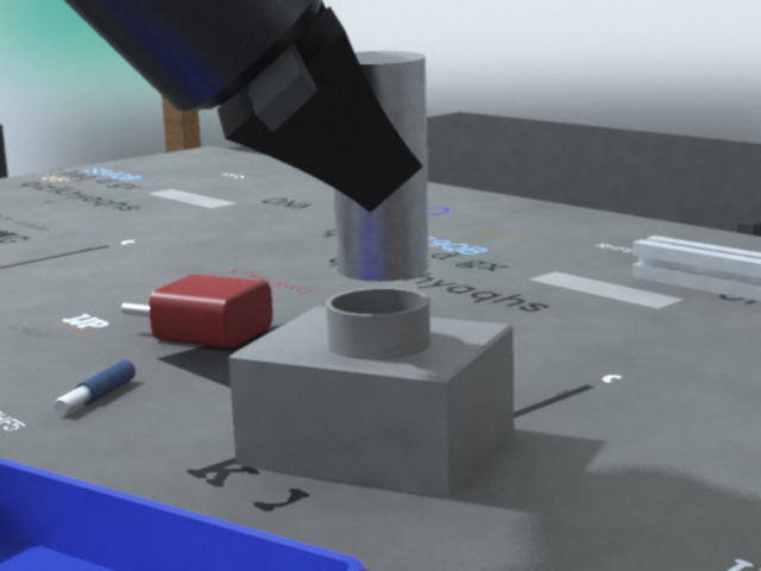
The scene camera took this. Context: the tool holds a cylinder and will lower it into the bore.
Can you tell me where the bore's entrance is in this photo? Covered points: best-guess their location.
[377, 301]

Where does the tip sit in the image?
[383, 267]

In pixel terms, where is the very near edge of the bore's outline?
[378, 314]

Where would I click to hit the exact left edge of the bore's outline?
[331, 302]

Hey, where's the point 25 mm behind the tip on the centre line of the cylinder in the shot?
[380, 176]

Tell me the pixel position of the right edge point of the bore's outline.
[424, 299]

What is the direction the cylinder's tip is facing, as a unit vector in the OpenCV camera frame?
[0.03, 0.95, 0.30]

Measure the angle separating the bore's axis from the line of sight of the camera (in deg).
74

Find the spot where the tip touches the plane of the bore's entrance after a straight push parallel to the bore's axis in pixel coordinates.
[384, 306]

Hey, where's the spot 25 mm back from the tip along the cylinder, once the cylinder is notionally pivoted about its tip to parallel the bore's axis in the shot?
[379, 175]

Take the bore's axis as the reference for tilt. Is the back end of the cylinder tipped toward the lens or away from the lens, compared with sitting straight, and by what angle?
Toward the lens, 3°

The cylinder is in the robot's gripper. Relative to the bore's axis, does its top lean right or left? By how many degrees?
0 deg

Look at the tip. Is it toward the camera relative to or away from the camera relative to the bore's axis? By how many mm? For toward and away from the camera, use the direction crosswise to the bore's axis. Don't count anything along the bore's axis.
5.6 mm toward
